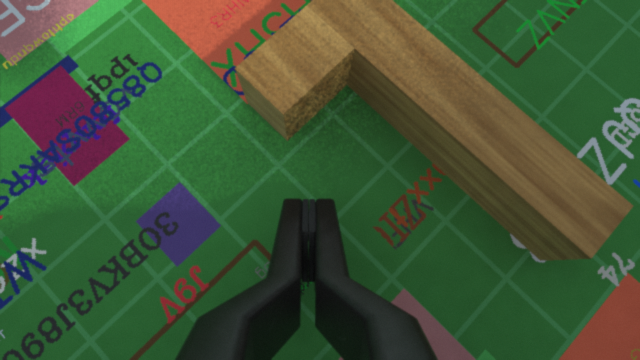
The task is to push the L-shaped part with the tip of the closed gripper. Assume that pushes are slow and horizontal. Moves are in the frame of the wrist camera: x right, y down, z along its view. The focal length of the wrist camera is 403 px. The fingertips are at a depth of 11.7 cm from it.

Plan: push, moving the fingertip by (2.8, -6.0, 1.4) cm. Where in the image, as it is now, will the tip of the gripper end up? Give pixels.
(396, 33)

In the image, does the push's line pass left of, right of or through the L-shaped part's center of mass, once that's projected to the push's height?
Left of it

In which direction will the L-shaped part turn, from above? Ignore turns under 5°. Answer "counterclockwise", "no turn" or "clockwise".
clockwise

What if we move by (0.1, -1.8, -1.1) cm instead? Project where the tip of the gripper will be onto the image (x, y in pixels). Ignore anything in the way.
(310, 159)

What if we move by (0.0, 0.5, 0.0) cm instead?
(308, 242)

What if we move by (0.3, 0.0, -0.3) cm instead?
(317, 225)

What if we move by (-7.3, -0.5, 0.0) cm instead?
(56, 207)

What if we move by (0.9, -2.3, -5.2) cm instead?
(357, 116)
